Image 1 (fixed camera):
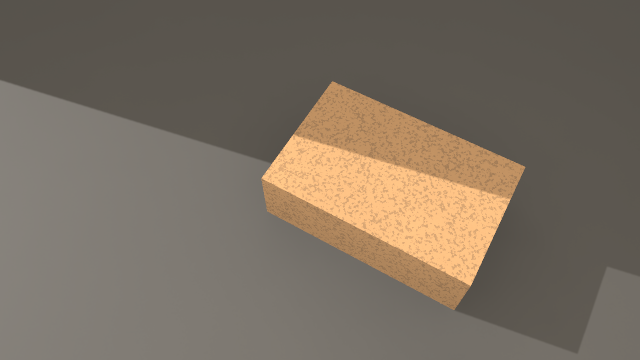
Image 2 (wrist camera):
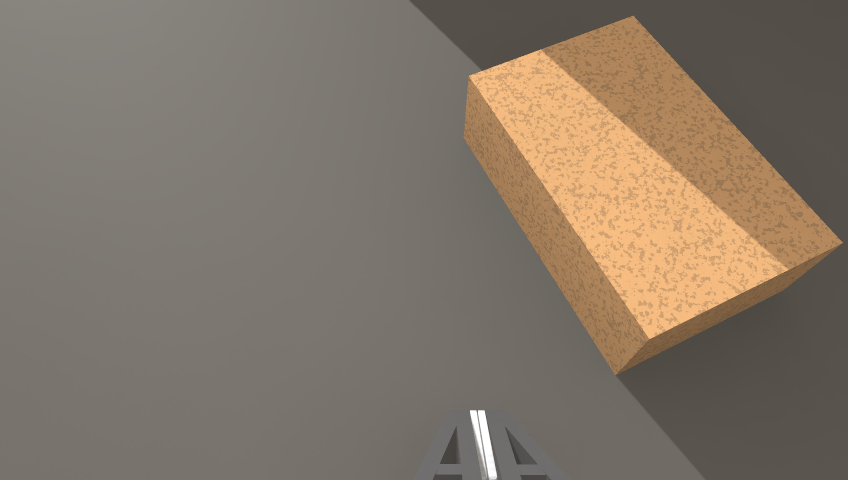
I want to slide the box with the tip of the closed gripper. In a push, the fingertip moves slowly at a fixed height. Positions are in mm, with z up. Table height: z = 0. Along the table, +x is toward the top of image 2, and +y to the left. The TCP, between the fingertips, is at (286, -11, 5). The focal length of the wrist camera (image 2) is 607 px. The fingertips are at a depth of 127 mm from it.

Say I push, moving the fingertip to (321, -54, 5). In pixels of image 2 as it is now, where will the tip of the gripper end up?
(653, 288)

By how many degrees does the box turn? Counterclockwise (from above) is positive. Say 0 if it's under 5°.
24
